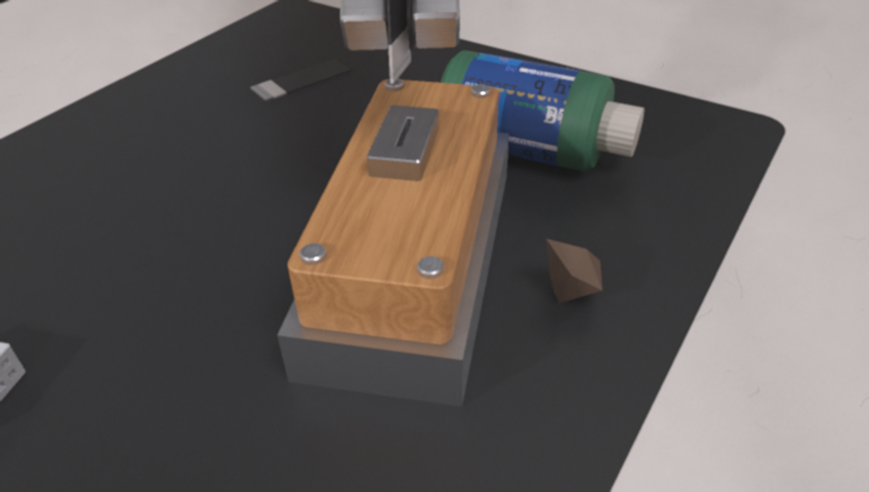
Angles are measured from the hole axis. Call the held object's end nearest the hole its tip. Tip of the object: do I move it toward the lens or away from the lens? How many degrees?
Away from the lens, 3°

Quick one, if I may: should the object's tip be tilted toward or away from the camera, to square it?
Away

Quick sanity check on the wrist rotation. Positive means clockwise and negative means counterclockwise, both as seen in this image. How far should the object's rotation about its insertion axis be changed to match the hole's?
-6°

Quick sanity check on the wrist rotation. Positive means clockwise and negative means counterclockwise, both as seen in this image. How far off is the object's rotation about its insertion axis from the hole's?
6°

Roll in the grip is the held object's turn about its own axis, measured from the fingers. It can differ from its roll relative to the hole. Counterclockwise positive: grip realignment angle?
+18°

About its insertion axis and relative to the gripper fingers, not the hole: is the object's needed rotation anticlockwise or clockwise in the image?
anticlockwise
